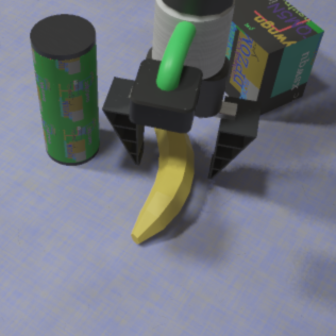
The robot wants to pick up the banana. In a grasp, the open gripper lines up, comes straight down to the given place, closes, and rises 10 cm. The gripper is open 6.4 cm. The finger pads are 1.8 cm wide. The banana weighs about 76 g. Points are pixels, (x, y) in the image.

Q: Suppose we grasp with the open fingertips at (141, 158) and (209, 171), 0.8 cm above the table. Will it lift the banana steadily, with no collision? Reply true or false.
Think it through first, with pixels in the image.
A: Way in: clear.
The fingers overlap it by 2.0 cm from their tips.
Width at the pads: 3.6 cm
Once gripped, the pads press on it head-on.
Weight: about 76 g
Center of mass: (169, 169), 1.4 cm horizontally from the middle of where it's gripped
The pads can hold that.
Answer: true
